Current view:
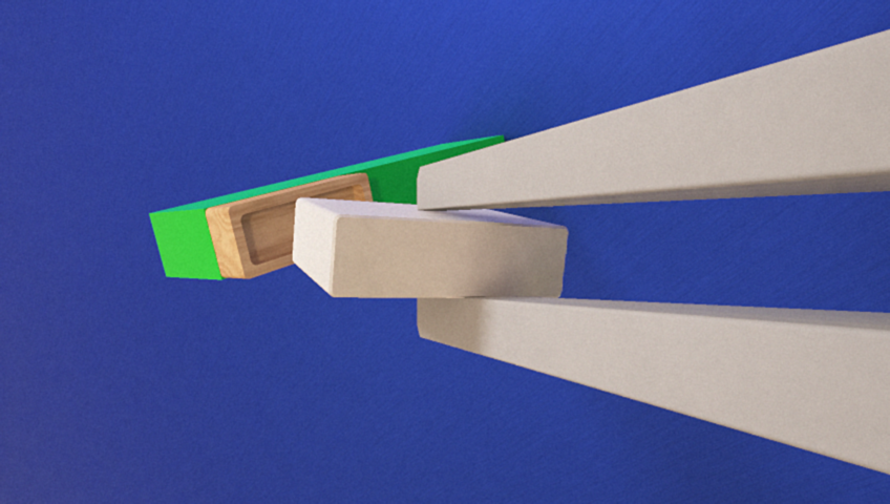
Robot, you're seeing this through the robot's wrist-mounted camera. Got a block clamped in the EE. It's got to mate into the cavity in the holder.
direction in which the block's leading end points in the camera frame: [-0.38, -0.15, 0.91]
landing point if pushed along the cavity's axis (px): (240, 239)
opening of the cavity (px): (310, 222)
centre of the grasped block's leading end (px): (397, 235)
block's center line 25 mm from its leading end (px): (456, 259)
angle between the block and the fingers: 25°
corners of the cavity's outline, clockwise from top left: (239, 215), (361, 183), (371, 227), (252, 266)
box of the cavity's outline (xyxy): [239, 183, 371, 266]
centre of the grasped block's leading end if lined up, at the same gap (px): (469, 214)

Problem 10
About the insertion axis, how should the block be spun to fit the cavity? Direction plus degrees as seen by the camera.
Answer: CCW 15°

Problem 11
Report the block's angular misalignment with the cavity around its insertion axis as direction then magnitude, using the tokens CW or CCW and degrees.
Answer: CW 15
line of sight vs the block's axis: 20°
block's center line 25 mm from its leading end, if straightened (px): (515, 232)

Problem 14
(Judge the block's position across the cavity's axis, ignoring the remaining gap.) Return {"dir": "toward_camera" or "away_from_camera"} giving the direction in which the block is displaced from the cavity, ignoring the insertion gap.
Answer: {"dir": "toward_camera"}

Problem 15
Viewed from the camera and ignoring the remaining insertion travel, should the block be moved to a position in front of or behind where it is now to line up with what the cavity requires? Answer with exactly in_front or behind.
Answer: behind
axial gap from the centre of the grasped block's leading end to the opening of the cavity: 50 mm

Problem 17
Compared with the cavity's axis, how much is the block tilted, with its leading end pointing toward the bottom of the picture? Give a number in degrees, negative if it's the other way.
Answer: -8

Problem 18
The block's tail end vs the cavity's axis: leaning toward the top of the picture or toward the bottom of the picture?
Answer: down

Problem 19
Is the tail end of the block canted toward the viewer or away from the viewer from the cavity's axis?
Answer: toward

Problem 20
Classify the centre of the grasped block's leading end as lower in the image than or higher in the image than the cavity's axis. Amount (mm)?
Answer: lower, 3 mm
